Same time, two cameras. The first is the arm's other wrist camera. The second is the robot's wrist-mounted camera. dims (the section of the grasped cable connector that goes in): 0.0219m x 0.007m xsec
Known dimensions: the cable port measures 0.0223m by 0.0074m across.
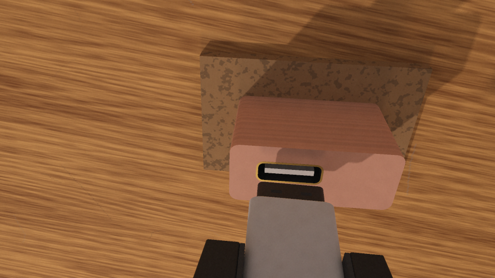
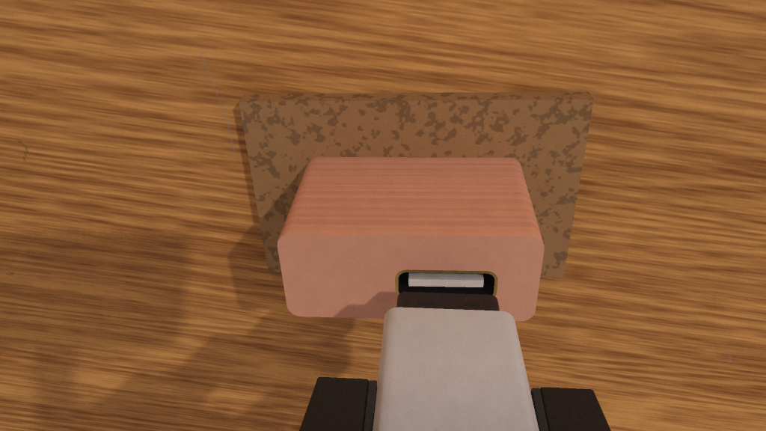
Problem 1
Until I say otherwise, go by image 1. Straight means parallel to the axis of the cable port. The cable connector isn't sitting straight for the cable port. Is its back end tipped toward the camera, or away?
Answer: Away
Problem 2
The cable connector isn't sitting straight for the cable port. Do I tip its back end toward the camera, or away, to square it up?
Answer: Toward
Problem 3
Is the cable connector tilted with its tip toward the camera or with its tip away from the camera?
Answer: It's tilted 5.3° with its tip toward the camera.
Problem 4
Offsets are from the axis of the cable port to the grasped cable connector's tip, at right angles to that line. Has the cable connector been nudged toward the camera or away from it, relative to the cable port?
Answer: Away from it
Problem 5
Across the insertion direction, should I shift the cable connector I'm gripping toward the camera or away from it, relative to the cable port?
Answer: I should shift it toward the camera.
